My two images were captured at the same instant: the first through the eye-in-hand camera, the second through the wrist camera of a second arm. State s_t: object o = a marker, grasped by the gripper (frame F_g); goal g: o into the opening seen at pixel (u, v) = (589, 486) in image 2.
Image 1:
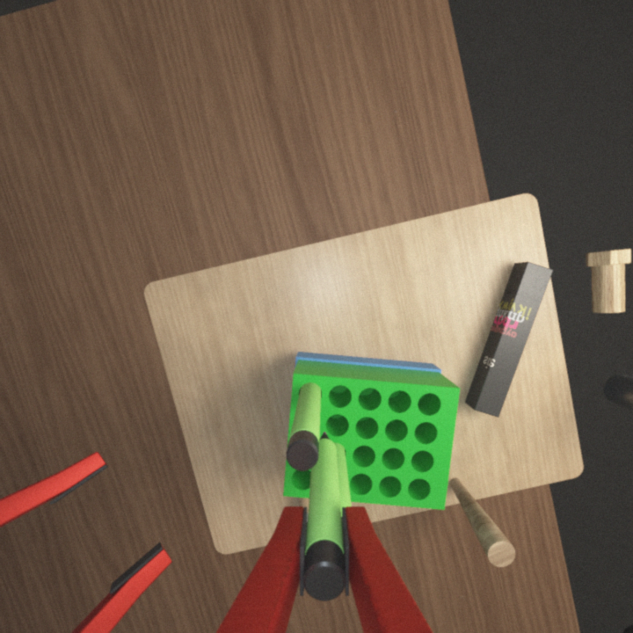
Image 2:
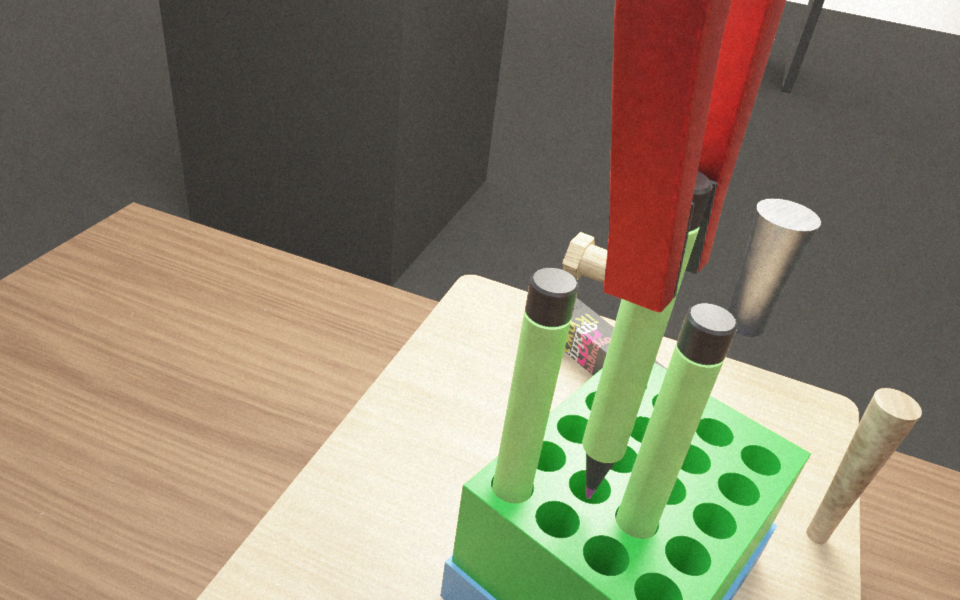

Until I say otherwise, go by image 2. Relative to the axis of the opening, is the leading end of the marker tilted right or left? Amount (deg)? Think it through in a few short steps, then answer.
Leading end at [588, 497]
50 mm back along its center line: [615, 407]
If it were straight, that would be at [615, 407]
The difference has a component of 0.0 px right
At about 2.85 px/mm, that's 0.0 / 2.85 = 0.0 mm
Its tail end leans asin(0.0 / 50) = 0° that way
Answer: 0°

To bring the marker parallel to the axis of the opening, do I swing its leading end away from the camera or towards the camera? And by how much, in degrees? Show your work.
If it were straight, the marker would be seen about 41° from end-on
It's seen about 41° from end-on
Its tail end leans 41 - 41 = 0°
Answer: 0°

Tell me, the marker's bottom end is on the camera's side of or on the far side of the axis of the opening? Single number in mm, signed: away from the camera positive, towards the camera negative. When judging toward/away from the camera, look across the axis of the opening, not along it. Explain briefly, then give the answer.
Image 2: leading end at [588, 497], opening at [589, 486]
Image 1: leading end at [324, 432], opening at [337, 425]
Let g be the gap along the axis, d the offset away from image 2's camera, and s the offset to the right in image 2
s ≈ 0.6 mm
In image 2 it looks -4.1 mm out along the axis: 0.67 g + 0.75 d = -4.1
In image 1 it looks -10.2 mm across the axis (right is positive): 0.98 d + 0.19 s = -10.2
Solving: g = 5.7 mm, d = -10.5 mm
Answer: -10.5
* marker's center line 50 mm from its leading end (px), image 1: [324, 464]
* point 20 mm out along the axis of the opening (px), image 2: [599, 454]
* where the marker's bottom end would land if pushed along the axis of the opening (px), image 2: [585, 506]
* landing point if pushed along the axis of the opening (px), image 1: [324, 429]
